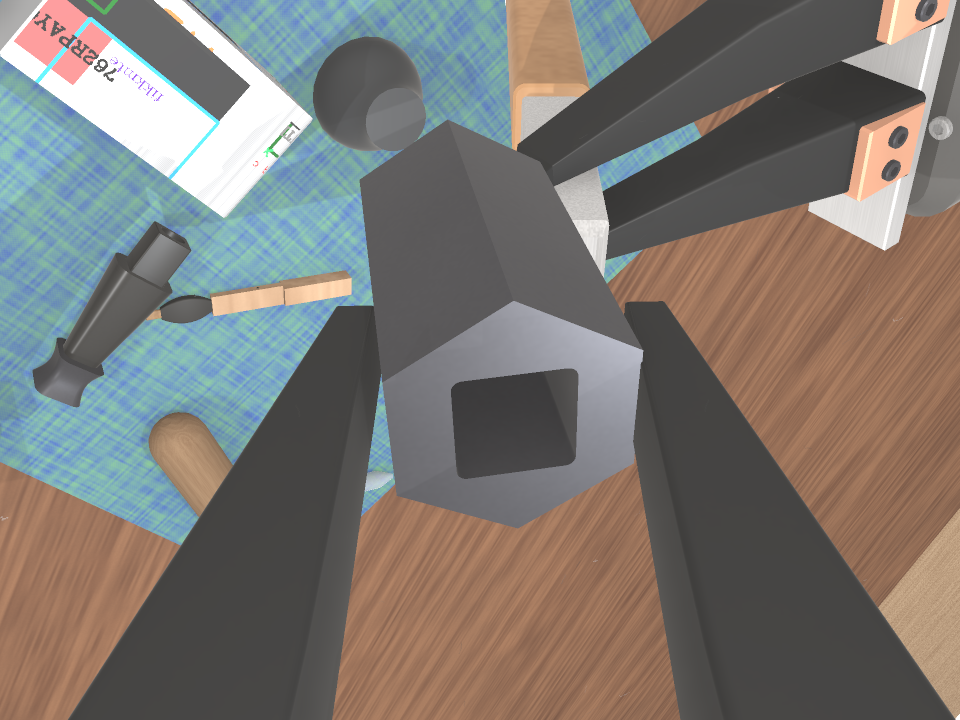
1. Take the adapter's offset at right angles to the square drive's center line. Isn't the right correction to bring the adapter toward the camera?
No

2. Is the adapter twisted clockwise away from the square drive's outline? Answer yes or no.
No

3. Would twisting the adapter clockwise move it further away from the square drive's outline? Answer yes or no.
No

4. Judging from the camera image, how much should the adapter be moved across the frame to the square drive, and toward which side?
18 mm toward the right

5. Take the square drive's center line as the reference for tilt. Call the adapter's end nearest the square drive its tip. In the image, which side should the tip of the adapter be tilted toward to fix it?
Right

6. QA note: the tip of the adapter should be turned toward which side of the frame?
Right

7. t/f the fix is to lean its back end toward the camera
false

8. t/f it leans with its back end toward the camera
true
